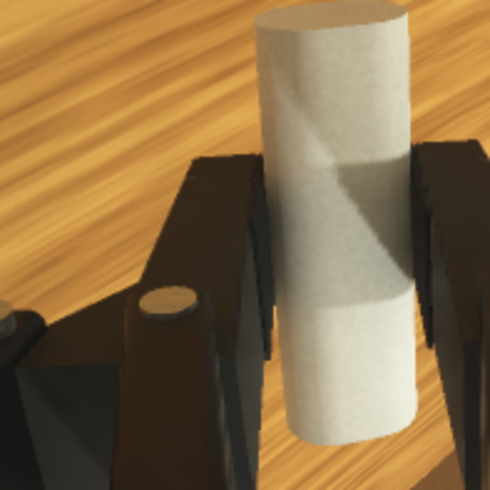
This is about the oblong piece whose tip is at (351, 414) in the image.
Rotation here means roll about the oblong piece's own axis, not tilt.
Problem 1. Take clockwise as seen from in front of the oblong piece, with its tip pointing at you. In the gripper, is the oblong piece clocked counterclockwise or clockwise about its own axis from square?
Clockwise
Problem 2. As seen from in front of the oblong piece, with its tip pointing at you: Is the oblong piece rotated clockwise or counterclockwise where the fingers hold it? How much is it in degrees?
Clockwise, 13.5°
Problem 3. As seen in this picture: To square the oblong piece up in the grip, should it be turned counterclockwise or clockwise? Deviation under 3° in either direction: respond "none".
Clockwise
